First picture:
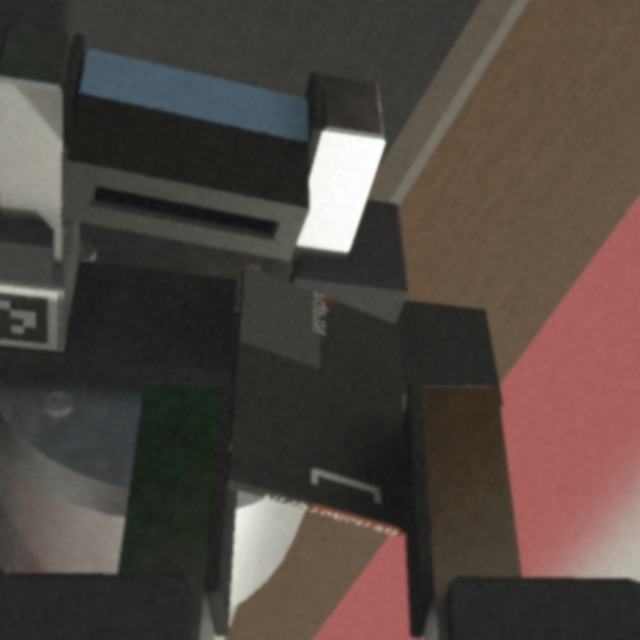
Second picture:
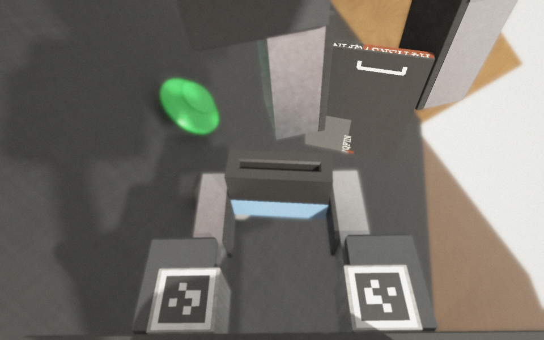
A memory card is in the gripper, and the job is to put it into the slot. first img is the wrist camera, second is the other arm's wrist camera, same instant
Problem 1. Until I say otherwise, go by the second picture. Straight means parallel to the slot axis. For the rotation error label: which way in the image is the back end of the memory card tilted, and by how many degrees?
Left, 2°
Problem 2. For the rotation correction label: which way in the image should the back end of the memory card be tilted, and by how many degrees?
Right, 2°
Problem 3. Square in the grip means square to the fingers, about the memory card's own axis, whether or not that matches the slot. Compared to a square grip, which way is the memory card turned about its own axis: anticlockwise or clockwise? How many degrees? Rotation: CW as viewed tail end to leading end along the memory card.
Clockwise, 30°
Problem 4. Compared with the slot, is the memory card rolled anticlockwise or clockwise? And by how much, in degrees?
Clockwise, 13°
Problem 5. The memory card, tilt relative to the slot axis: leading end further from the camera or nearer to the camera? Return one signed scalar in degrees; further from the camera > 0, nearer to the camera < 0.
+1
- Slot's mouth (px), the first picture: [185, 213]
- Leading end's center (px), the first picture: [321, 299]
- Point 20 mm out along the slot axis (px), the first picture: [176, 327]
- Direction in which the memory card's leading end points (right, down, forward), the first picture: [0.01, -0.80, 0.60]
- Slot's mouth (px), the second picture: [279, 165]
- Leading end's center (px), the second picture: [348, 150]
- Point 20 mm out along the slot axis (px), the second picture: [277, 119]
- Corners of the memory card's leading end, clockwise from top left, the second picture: [306, 138], [394, 155], [393, 162], [305, 144]
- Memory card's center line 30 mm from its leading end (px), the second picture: [367, 56]
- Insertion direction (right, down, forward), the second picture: [0.03, 0.58, 0.81]
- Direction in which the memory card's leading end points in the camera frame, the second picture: [0.07, 0.57, 0.82]
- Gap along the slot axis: 10.1 mm
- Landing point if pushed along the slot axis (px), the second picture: [343, 171]
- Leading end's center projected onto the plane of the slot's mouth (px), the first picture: [319, 245]
